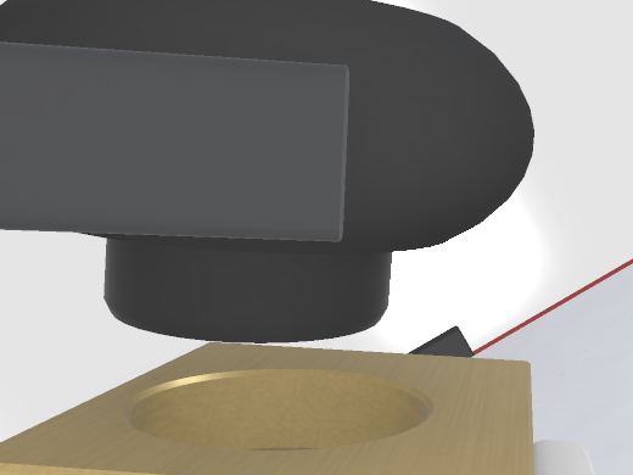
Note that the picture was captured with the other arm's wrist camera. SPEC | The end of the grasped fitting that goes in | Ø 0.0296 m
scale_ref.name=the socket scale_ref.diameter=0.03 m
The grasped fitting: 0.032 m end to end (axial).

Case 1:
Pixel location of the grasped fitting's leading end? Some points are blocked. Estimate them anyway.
(251, 309)
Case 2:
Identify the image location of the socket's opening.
(284, 402)
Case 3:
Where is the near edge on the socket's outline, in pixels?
(286, 448)
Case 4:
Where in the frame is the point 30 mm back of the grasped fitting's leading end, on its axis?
(268, 30)
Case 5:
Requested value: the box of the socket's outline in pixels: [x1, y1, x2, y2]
[128, 370, 428, 448]
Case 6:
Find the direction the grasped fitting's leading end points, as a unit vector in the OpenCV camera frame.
[-0.08, 0.99, 0.09]
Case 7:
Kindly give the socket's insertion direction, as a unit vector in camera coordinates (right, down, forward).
[-0.05, 1.00, 0.02]
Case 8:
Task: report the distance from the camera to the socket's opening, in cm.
8.9 cm
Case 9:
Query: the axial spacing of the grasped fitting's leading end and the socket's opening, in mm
8.8 mm
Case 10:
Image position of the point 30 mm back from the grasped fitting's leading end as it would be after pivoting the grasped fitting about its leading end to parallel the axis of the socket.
(262, 32)
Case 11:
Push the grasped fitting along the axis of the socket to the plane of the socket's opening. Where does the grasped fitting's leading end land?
(248, 389)
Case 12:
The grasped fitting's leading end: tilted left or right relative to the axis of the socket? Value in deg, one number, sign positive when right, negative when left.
-1
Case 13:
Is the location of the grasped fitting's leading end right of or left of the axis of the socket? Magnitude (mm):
left, 3.8 mm
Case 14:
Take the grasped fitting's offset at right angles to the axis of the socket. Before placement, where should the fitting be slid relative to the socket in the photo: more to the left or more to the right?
It should be slid more to the right.
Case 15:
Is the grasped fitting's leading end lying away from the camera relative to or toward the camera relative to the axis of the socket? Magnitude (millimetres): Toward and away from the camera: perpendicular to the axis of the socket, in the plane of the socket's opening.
away, 5.5 mm
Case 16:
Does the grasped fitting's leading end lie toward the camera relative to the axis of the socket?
no
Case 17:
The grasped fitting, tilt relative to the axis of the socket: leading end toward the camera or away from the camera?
away
